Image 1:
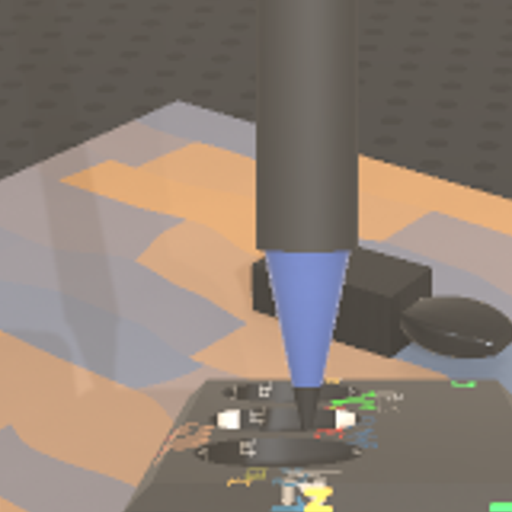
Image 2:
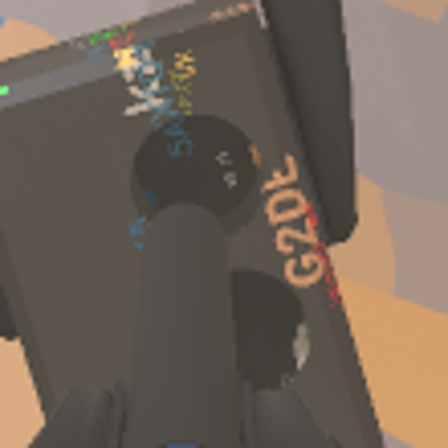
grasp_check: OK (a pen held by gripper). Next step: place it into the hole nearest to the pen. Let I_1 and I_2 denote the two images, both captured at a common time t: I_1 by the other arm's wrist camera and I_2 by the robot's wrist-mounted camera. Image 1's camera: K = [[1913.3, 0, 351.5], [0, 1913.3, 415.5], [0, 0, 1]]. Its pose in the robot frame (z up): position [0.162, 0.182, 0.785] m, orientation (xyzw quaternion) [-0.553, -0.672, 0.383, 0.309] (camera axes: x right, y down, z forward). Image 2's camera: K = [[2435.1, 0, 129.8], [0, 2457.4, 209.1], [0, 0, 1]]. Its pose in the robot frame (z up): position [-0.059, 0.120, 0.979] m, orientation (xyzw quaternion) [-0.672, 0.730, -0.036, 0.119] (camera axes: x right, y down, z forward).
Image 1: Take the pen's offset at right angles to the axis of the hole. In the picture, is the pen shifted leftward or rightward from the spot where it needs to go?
It's shifted rightward.
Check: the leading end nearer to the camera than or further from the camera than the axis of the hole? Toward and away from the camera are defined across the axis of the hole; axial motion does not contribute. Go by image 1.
Further
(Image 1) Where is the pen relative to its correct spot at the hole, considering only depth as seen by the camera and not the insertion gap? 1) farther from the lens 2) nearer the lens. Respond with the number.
1
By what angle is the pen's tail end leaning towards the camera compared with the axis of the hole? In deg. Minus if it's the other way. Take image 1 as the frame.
-1
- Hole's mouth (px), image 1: (278, 451)
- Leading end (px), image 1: (306, 429)
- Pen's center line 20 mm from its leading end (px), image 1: (307, 225)
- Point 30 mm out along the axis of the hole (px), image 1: (276, 137)
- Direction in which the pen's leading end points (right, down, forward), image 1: [0.00, 0.99, 0.14]
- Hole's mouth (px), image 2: (197, 181)
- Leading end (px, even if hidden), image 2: (184, 218)
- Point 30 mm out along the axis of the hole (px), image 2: (198, 220)
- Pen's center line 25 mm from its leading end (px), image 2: (184, 257)
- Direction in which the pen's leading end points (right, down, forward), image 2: [0.02, -0.17, 0.99]
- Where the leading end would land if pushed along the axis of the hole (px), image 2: (185, 216)
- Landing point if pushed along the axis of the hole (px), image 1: (306, 445)
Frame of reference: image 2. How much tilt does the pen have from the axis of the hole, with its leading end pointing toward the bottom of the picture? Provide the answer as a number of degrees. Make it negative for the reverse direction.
-1
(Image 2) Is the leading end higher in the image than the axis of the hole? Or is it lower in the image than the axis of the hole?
Lower
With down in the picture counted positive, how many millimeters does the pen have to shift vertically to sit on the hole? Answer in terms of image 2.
-4.4 mm
